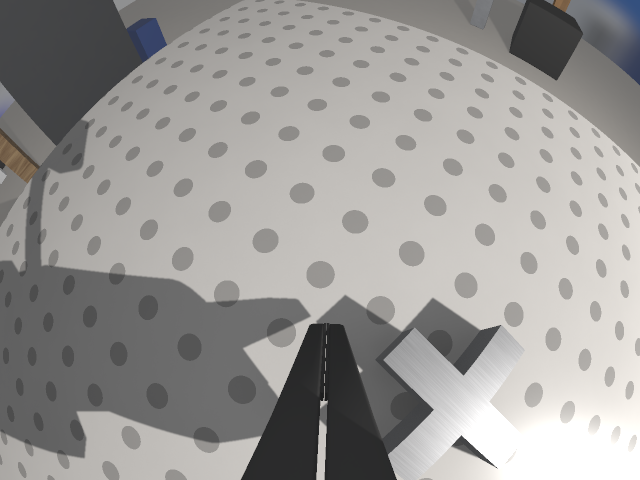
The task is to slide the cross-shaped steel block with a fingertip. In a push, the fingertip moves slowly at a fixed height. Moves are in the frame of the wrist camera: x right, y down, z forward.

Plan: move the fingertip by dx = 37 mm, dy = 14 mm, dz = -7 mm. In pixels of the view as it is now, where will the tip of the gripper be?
[416, 360]

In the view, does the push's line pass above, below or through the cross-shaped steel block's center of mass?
Above it

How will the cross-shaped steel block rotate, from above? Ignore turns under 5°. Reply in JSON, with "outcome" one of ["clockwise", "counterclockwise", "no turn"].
{"outcome": "clockwise"}

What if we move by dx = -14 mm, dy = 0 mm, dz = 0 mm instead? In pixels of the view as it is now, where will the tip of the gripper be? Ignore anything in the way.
[292, 327]
